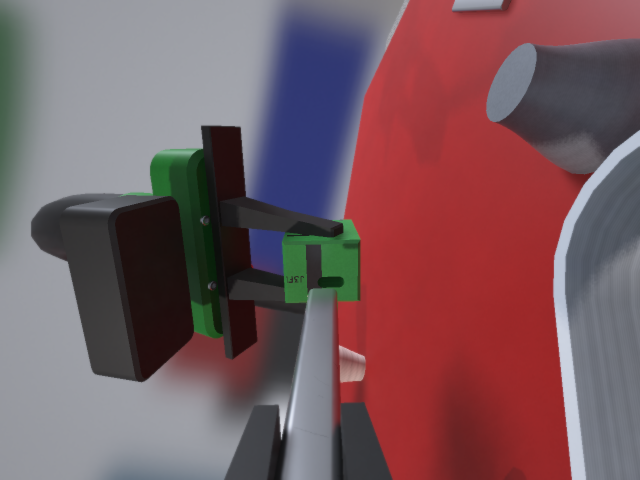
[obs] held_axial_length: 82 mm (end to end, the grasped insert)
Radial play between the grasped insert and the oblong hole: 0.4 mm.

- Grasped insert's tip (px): (322, 293)
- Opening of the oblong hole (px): (331, 282)
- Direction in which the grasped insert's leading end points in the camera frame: [0.04, -0.22, 0.98]
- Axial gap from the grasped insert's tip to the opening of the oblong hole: 20.4 mm
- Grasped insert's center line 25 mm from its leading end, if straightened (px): (324, 328)
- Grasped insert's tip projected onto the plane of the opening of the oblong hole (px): (321, 273)
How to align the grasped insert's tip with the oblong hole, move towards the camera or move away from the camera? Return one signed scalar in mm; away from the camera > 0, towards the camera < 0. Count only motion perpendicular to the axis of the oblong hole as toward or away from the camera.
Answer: +4.2
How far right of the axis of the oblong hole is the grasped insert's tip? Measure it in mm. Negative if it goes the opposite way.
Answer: -3.4
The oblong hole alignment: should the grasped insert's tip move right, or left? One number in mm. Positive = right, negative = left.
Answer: +3.4
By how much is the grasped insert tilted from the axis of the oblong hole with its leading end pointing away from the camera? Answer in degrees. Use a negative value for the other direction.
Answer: +3
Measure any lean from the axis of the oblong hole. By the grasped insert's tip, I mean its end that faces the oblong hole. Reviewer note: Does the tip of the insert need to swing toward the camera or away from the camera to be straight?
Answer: The tip needs to swing 3° toward the camera.
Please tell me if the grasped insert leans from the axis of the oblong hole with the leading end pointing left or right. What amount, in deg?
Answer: 3° right
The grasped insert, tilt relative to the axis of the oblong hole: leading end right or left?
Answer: Right
